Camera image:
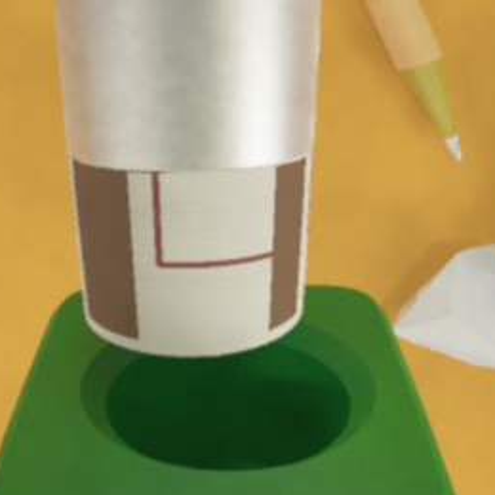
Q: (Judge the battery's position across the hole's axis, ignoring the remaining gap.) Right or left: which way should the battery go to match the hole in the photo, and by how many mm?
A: Right, 2.8 mm
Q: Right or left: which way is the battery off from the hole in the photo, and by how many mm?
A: Left, 2.8 mm
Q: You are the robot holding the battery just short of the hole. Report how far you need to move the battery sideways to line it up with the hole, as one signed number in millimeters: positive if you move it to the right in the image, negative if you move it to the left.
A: +2.8 mm
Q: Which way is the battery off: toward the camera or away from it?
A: Away from the camera, 4.8 mm.
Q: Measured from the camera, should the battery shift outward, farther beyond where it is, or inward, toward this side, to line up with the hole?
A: Inward
